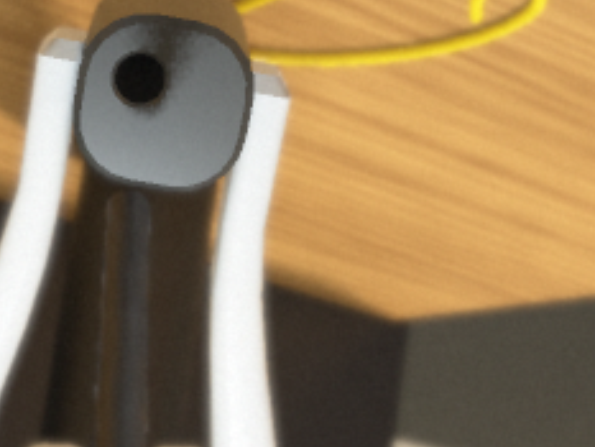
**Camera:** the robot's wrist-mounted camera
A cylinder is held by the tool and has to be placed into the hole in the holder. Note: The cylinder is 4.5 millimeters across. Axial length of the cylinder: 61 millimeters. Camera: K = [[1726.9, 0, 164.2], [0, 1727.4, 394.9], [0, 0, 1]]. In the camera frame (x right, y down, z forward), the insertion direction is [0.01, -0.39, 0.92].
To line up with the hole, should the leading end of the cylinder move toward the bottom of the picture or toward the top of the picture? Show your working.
Leading end at x=128, y=207, hole at x=139, y=79
Gap along the axis ≈ 15.7 mm
Pushed straight in, it lands at x=132, y=165
Its miss has a component of 85.7 px toward the bottom of the picture
Scale that way ≈ 9.04 px/mm
Offset = 85.7 / 9.04 = 9.5 mm
=> up

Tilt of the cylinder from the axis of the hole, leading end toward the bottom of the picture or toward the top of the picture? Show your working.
Leading end at x=128, y=207
30 mm back along its center line: x=121, y=389
If it were straight, that would be at x=118, y=310
The difference has a component of 84.4 px toward the bottom of the picture
At about 10.76 px/mm, that's 84.4 / 10.76 = 7.8 mm
Its back end leans asin(7.8 / 30) = 15° that way, so its leading end points toward the top of the picture
=> up

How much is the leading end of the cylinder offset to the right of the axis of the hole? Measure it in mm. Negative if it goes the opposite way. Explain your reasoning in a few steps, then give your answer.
Leading end at x=128, y=207, hole at x=139, y=79
Gap along the axis ≈ 15.7 mm
Pushed straight in, it lands at x=132, y=165
Its miss has a component of 7.9 px to the left
Scale that way ≈ 9.21 px/mm
Offset = 7.9 / 9.21 = 0.9 mm
=> -0.9

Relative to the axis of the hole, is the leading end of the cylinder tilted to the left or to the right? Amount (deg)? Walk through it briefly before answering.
Leading end at x=128, y=207
30 mm back along its center line: x=121, y=389
If it were straight, that would be at x=118, y=310
The difference has a component of 1.8 px to the right
At about 11.56 px/mm, that's 1.8 / 11.56 = 0.2 mm
Its back end leans asin(0.2 / 30) = 0° that way
=> 0 degrees

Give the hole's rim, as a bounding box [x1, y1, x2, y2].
[114, 54, 165, 104]

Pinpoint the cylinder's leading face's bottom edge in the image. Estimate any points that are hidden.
x=128, y=225

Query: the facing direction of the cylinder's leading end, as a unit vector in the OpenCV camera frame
[0.00, -0.62, 0.79]
